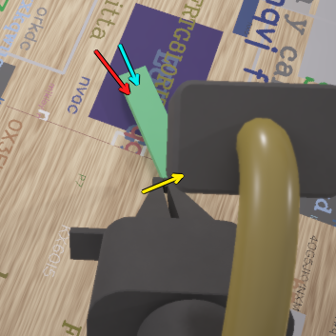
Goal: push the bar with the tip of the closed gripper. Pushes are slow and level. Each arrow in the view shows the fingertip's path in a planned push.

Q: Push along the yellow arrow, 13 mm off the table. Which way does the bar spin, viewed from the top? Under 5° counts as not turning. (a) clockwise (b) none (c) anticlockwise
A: c
